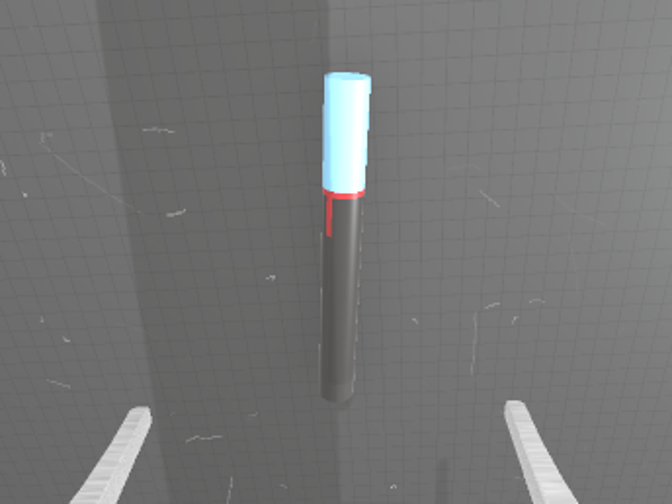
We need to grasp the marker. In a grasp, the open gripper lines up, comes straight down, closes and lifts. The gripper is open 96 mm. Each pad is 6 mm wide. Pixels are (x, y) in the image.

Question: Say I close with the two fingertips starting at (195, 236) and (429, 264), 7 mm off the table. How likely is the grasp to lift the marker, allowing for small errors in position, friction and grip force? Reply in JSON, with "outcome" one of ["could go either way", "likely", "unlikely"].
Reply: {"outcome": "likely"}
